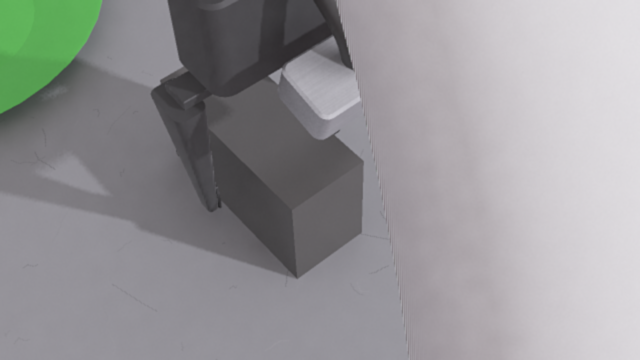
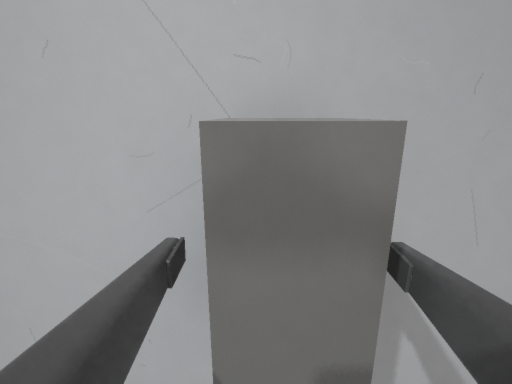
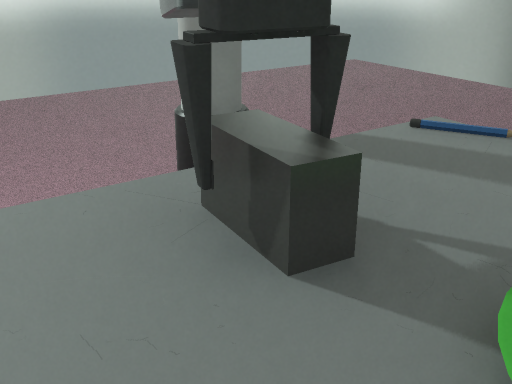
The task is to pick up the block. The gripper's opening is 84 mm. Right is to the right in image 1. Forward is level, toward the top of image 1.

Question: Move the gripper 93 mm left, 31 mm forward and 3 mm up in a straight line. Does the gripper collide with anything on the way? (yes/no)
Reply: yes
